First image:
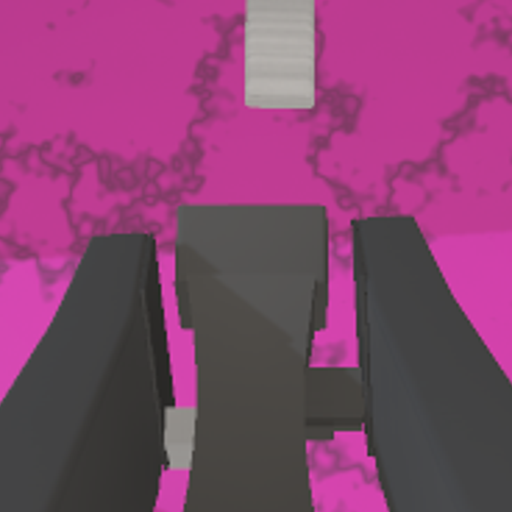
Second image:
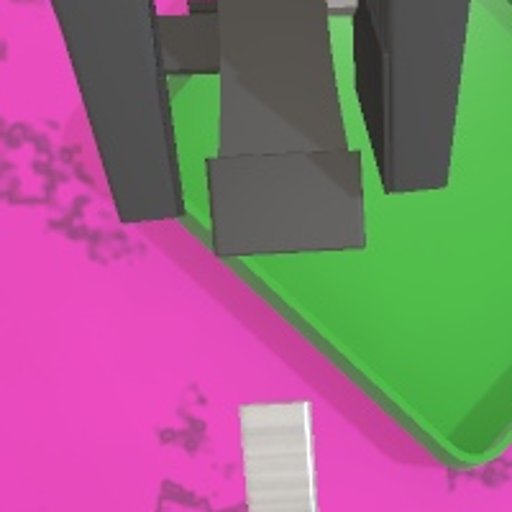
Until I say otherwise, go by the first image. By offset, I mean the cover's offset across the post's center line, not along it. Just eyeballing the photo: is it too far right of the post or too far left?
It's too far left.
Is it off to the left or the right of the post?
left
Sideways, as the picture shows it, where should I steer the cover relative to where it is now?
Further right
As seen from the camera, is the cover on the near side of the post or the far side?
far
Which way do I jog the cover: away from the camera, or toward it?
toward
